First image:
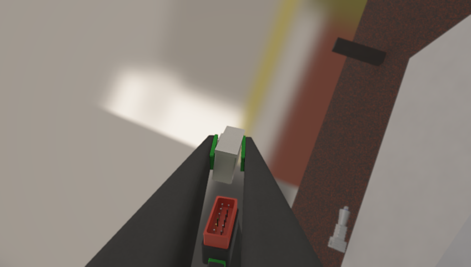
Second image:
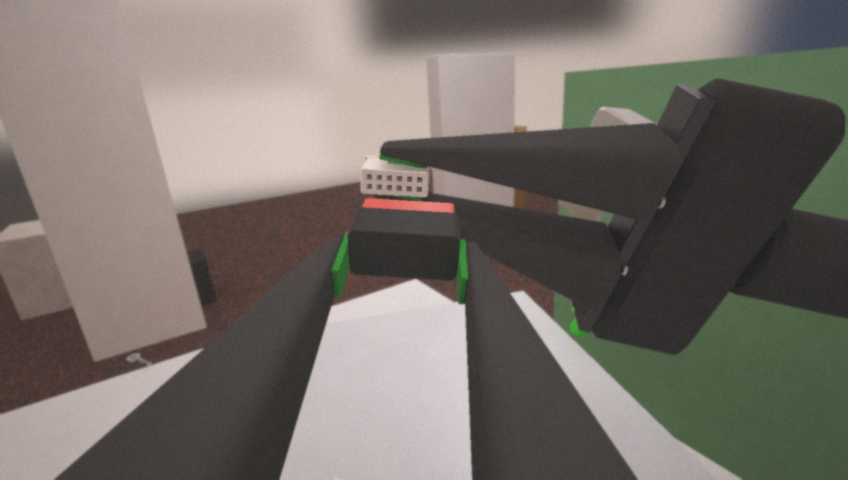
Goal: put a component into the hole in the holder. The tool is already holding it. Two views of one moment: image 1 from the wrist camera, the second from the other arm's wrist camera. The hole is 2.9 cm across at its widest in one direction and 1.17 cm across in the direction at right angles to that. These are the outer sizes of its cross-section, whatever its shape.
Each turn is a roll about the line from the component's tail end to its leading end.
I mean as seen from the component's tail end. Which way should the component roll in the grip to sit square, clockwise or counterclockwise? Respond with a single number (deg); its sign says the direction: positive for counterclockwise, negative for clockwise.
7

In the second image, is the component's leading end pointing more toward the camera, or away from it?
toward
